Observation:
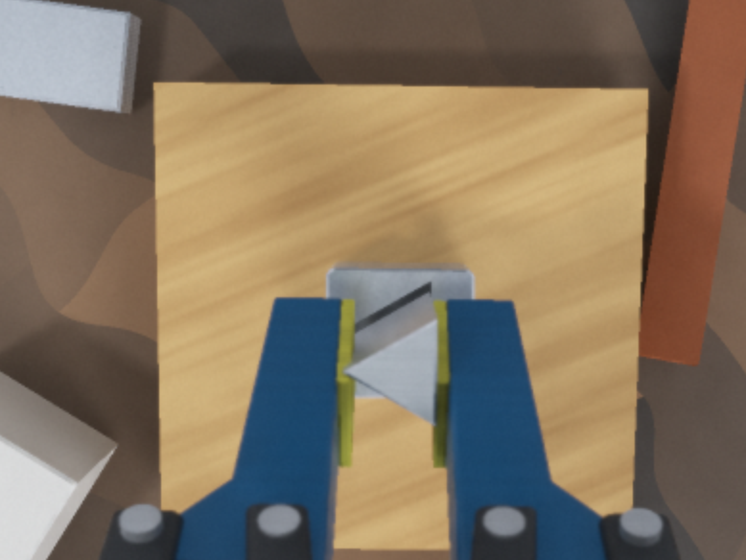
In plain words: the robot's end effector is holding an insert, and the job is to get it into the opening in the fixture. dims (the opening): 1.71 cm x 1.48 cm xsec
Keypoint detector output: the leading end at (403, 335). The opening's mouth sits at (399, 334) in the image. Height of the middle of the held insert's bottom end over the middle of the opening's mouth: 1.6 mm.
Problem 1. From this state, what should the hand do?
It's lined up and straight, so guide it straight in.
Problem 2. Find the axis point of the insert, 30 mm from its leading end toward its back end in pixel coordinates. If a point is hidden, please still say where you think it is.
(404, 363)
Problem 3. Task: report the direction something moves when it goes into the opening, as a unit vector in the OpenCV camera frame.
[-0.02, -0.15, 0.99]
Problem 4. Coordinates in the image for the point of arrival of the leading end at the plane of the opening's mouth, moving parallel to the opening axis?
(403, 334)
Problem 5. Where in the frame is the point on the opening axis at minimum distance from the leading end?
(399, 335)
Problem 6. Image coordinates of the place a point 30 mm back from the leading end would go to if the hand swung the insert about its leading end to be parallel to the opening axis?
(404, 362)
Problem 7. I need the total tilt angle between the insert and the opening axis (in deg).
0 deg
